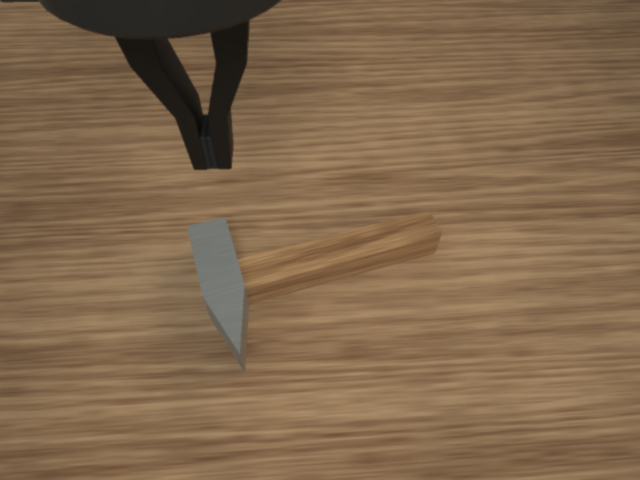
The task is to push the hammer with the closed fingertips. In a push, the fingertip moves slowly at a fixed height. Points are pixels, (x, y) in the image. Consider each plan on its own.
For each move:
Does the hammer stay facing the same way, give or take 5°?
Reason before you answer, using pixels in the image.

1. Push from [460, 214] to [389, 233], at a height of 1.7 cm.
Center of mass: [231, 278]
Looking along the push, its line passes 0.1 cm right of the center of mass.
That leaves almost no lever to turn it.
Answer: Yes.

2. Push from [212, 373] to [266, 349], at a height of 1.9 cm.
Center of mass: [231, 278]
Looking along the push, its line passes 6.6 cm right of the center of mass.
Pushing on the right turns it counterclockwise.
Answer: No.
